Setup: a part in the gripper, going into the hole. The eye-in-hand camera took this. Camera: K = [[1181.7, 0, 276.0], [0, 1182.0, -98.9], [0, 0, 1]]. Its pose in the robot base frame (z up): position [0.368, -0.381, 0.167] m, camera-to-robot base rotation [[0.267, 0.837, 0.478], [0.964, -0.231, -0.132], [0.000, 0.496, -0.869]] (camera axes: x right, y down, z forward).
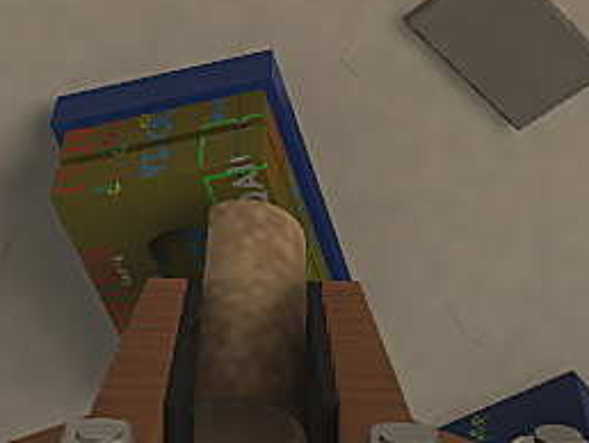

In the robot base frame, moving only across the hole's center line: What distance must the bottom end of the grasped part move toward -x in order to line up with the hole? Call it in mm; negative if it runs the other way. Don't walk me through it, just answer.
-11.4

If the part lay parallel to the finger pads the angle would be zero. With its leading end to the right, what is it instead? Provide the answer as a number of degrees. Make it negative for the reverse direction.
1

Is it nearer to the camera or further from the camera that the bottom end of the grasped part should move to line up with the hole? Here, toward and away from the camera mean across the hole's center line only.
further

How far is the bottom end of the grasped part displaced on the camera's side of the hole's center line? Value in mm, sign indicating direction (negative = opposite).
14.8

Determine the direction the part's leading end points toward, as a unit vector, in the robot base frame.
[-0.03, 0.03, -1.00]

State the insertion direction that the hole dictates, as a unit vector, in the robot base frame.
[0.00, 0.00, -1.00]

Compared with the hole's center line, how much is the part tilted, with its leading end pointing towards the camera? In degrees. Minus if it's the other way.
2

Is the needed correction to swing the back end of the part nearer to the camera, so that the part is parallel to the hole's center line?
yes

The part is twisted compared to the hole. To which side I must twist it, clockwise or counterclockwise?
Counterclockwise

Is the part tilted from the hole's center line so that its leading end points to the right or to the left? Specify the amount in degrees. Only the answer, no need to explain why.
1° right

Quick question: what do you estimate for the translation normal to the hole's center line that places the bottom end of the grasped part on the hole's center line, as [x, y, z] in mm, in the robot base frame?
[11.4, -12.5, 0.0]

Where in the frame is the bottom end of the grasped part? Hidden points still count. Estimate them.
(244, 242)

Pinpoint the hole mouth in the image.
(194, 271)

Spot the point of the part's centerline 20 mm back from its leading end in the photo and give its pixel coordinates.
(239, 350)

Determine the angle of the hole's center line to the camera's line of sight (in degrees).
47

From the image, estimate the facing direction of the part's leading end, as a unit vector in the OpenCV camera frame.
[0.02, -0.53, 0.85]

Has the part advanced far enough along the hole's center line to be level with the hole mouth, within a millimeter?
no

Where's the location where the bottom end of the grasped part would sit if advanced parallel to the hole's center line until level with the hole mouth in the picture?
(246, 208)

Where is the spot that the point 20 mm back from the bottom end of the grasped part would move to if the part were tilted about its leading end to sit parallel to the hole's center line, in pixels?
(241, 347)
